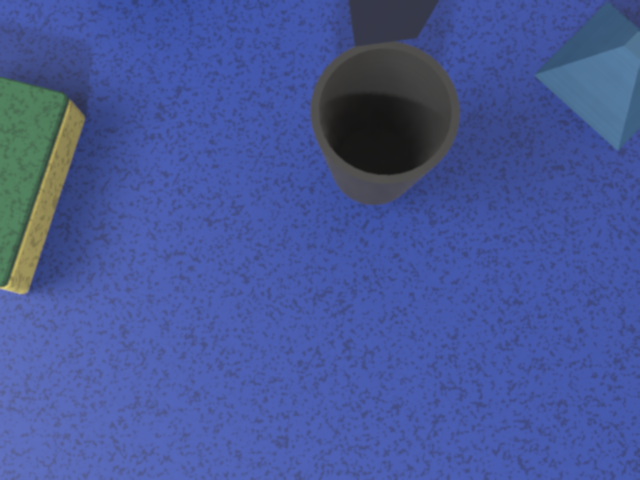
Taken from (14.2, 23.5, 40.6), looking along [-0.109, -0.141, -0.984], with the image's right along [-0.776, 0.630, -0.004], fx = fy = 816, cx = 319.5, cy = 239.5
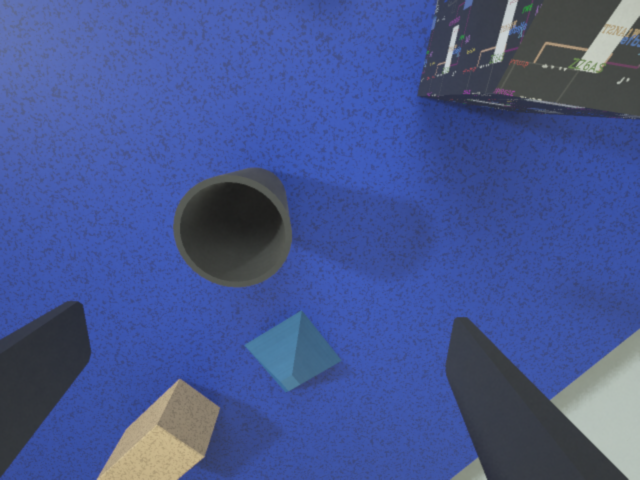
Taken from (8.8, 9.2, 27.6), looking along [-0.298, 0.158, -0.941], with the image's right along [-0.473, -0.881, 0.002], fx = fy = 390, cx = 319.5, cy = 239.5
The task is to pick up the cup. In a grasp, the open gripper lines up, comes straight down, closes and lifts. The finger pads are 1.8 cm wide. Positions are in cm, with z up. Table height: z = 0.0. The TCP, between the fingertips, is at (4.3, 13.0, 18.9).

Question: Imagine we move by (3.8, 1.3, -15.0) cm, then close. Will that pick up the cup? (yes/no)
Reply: no

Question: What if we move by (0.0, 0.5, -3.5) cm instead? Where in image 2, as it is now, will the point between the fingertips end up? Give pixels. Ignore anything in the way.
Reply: (269, 284)
